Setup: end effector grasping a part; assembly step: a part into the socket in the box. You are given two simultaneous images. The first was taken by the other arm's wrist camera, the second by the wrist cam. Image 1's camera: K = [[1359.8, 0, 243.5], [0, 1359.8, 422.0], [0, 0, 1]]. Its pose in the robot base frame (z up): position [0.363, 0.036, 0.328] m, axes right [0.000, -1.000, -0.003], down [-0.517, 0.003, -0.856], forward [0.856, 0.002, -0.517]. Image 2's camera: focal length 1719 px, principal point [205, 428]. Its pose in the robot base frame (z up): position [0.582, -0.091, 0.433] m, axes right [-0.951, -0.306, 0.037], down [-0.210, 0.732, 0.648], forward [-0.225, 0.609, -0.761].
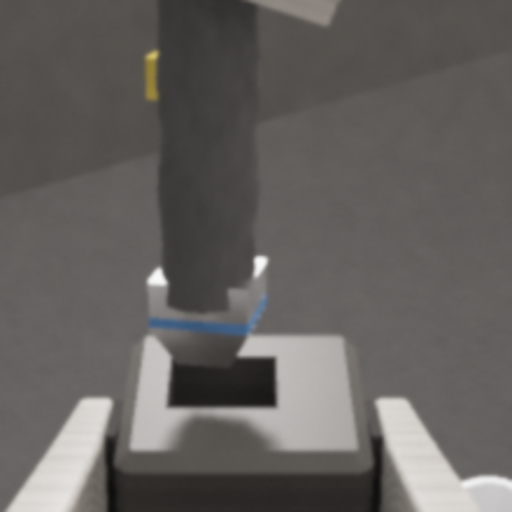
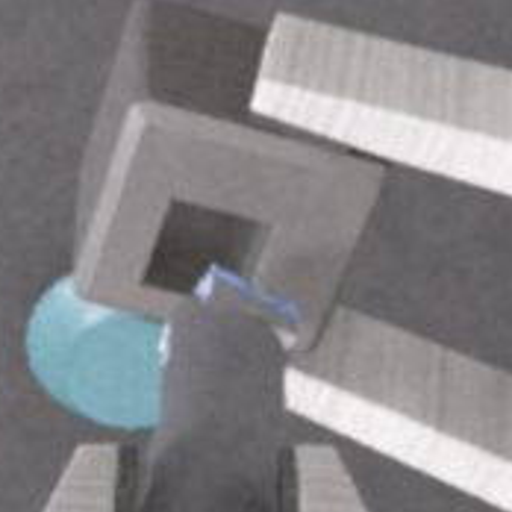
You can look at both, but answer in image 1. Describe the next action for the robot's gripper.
Swing the part's back end 5 degrees to the near side, pivoting on its tip. Twist it 12 degrees counterclockwise, as seen from its back end. Move the part 0.0018 m right and 0.0043 m to the far side. Then slide it straight in.
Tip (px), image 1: [209, 356]
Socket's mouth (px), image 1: [222, 381]
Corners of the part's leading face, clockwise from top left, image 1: [189, 344], [240, 348], [229, 368], [176, 363]
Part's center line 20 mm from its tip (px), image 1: [208, 215]
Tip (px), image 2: [234, 299]
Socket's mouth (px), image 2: [207, 256]
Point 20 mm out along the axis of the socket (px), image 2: [210, 341]
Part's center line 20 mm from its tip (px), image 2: [225, 383]
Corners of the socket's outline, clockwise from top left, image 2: [172, 199], [275, 226], [241, 310], [140, 285]
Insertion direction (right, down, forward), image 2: [-0.02, -0.64, 0.77]
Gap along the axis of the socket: 0.0063 m
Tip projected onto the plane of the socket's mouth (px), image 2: [232, 273]
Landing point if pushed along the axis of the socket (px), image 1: [209, 395]
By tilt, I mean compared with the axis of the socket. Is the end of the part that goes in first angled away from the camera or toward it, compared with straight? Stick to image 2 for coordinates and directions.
away
